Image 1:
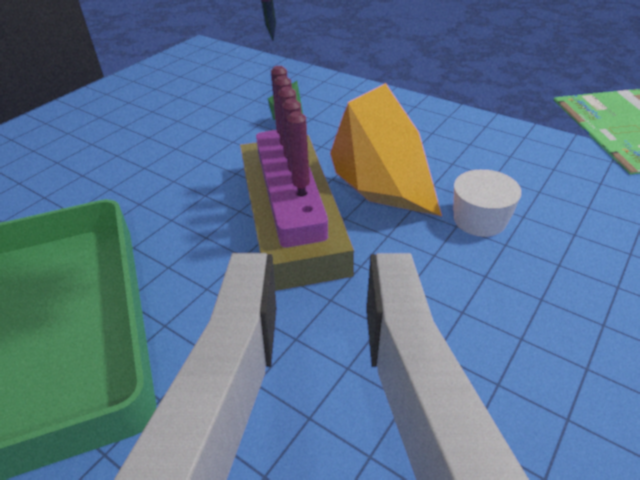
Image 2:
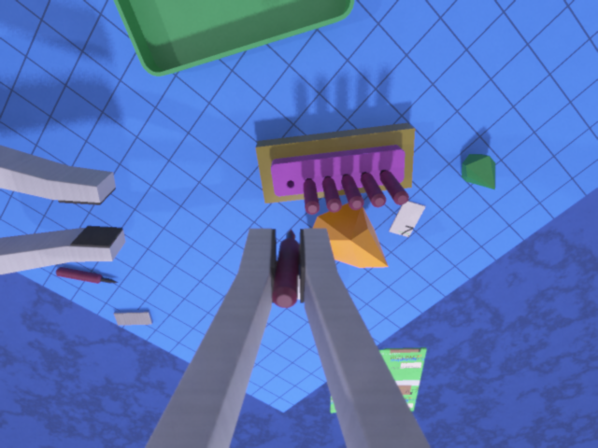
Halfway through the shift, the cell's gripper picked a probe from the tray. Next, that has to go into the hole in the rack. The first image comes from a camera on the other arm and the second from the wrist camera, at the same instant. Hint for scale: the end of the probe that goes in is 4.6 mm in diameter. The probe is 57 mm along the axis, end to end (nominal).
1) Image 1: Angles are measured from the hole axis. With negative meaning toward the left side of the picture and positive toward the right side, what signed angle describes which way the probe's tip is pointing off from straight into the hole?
+3.1°

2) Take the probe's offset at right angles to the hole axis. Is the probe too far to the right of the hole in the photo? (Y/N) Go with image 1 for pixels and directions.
N
